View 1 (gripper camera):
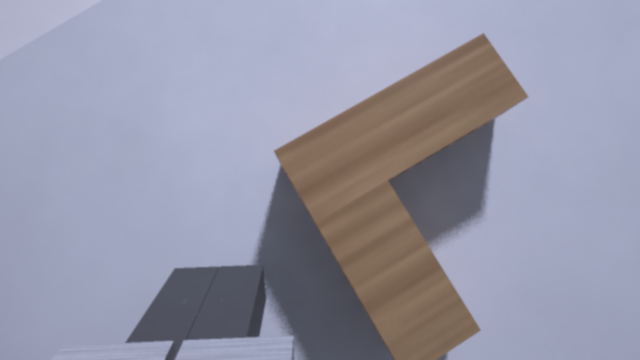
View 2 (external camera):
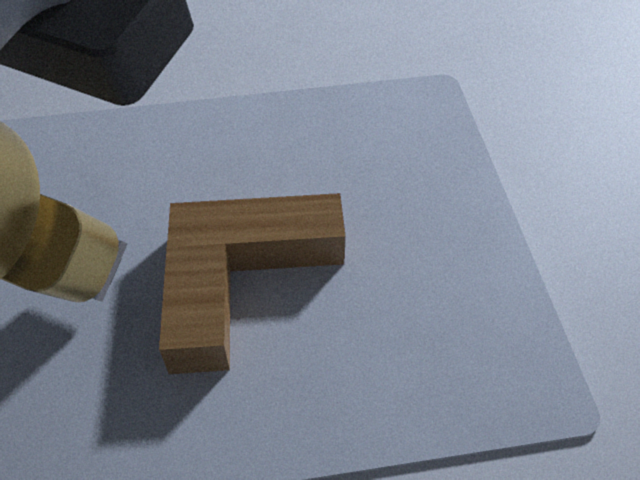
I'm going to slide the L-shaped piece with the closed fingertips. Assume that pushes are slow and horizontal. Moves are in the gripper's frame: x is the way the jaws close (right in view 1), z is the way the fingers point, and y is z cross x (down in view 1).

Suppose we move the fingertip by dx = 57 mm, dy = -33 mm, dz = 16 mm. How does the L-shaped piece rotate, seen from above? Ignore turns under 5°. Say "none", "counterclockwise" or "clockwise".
clockwise
